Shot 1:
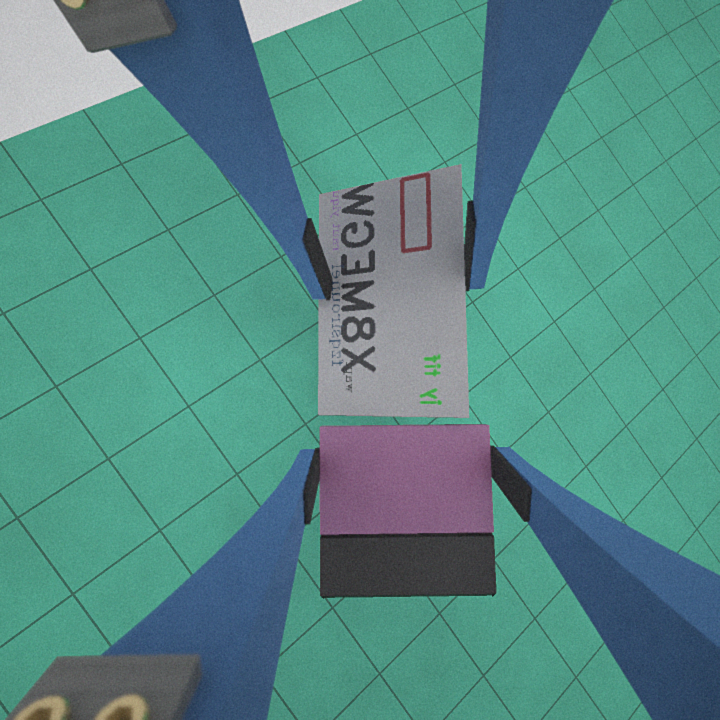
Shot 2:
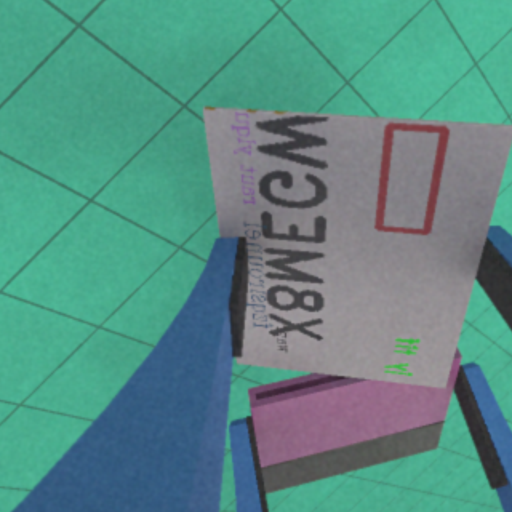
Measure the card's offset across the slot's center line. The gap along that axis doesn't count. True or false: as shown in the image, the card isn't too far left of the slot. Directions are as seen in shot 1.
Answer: False

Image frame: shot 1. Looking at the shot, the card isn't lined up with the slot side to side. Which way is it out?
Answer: Left

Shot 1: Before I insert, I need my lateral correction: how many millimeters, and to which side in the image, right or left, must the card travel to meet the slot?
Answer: 5.2 mm, right

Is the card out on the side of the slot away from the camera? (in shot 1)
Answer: No

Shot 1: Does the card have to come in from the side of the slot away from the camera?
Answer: No
